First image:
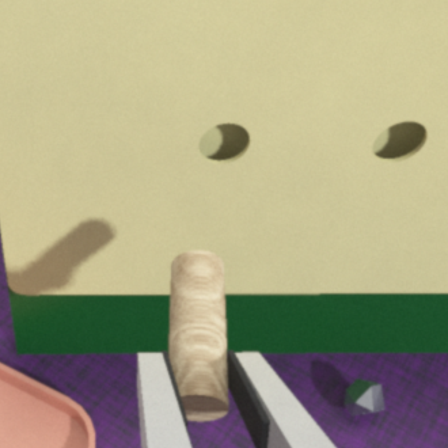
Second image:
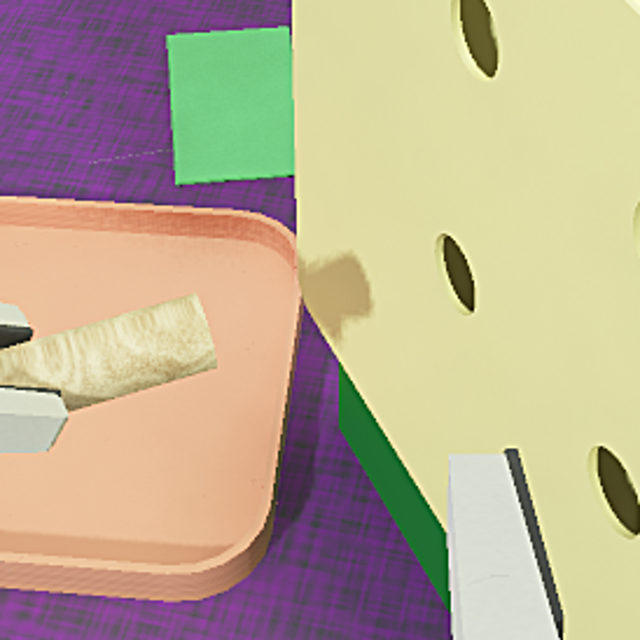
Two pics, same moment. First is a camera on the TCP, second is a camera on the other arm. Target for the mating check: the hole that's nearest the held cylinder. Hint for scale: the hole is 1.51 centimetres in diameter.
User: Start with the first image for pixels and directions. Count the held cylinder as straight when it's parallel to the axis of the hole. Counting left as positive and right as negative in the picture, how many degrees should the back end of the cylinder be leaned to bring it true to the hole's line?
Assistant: -7°
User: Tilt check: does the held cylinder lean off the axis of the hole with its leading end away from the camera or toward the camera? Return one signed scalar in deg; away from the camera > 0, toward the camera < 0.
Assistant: -2
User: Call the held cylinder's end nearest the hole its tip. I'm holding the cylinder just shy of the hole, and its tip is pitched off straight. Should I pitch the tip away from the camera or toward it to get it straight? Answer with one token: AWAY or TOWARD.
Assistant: AWAY
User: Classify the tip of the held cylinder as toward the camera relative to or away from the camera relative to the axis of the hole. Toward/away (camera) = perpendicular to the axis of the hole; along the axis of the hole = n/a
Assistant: Away
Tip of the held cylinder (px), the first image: (197, 266)
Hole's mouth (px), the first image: (224, 144)
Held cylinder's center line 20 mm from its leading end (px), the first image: (197, 330)
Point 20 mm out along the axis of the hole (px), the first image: (234, 189)
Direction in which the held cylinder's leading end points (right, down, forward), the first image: [0.11, -0.81, 0.58]
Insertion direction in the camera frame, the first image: [0.01, -0.77, 0.64]
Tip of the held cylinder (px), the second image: (205, 330)
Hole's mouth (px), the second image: (455, 274)
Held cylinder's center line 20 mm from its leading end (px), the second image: (95, 363)
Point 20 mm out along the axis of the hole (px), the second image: (351, 309)
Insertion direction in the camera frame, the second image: [0.91, -0.30, 0.27]
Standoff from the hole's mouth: 42.5 mm
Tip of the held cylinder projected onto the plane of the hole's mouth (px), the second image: (421, 259)
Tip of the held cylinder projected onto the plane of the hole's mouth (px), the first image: (180, 162)
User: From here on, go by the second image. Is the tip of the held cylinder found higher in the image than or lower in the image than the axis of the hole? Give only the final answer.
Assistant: Higher
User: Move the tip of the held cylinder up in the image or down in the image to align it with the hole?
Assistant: Down
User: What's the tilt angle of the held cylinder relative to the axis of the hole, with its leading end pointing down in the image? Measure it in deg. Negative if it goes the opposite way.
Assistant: 2
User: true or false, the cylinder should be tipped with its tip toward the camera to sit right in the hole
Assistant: false
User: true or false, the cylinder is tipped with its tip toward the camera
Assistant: true
